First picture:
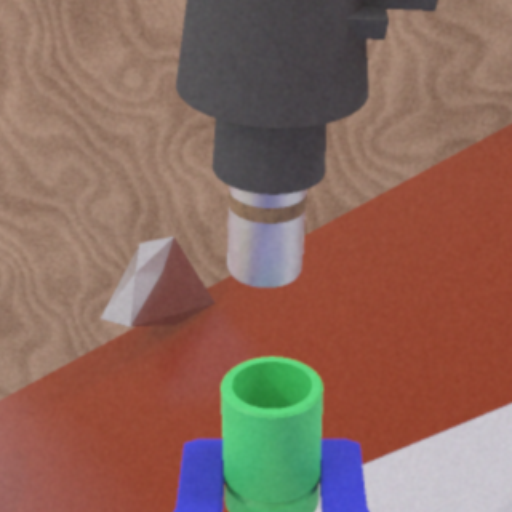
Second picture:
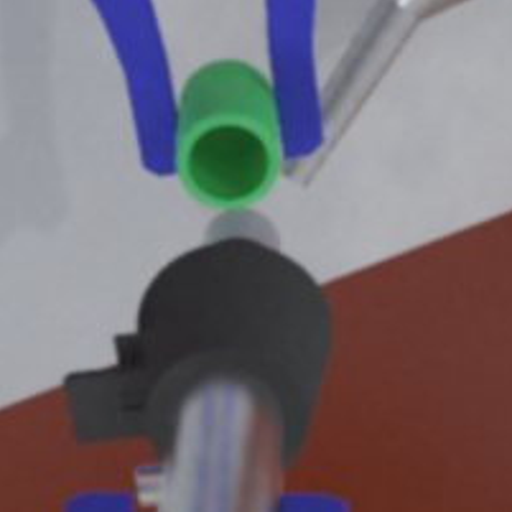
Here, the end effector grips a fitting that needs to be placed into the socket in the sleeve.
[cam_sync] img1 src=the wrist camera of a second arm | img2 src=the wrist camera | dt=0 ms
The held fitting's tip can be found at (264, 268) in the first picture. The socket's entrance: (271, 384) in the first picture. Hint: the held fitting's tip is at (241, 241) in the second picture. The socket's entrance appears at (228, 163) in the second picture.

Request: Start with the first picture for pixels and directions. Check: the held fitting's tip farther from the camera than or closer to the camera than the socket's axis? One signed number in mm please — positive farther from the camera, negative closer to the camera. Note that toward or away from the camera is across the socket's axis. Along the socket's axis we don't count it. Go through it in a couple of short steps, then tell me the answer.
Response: The first picture: tip at (264, 268), socket at (271, 384)
The second picture: tip at (241, 241), socket at (228, 163)
Let g be the gap along the axis, d the offset away from the first picture's camera, and s the offset to the right in the first picture
s ≈ -1.0 mm
In the first picture it looks 16.5 mm out along the axis: 0.81 g + 0.59 d = 16.5
In the second picture it looks 10.6 mm out along the axis: 0.39 g + 0.91 d + 0.12 s = 10.6
Solving: g = 17.1 mm, d = 4.4 mm
Final answer: +4.4

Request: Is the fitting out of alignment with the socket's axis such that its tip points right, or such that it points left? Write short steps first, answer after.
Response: Tip at (264, 268)
30 mm back along its center line: (273, 62)
If it were straight, that would be at (263, 59)
The difference has a component of 10.1 px right
At about 8.03 px/mm, that's 10.1 / 8.03 = 1.3 mm
Its rear end leans asin(1.3 / 30) = 2° that way, so its tip points left
Final answer: left

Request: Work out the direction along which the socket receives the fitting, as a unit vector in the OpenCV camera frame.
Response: [0.00, 0.81, 0.59]

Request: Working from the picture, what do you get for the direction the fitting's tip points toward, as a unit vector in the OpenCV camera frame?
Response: [-0.04, 0.79, 0.62]

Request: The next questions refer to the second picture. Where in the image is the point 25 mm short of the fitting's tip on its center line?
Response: (234, 324)

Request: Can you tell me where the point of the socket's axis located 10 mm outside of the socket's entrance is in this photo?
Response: (228, 191)

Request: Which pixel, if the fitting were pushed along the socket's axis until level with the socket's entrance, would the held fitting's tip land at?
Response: (239, 189)

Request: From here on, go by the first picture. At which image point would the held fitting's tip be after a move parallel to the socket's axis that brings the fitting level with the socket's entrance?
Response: (265, 367)

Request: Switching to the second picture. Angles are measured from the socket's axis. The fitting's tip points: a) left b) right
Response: b

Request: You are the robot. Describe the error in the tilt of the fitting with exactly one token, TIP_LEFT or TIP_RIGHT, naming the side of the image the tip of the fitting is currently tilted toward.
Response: TIP_RIGHT
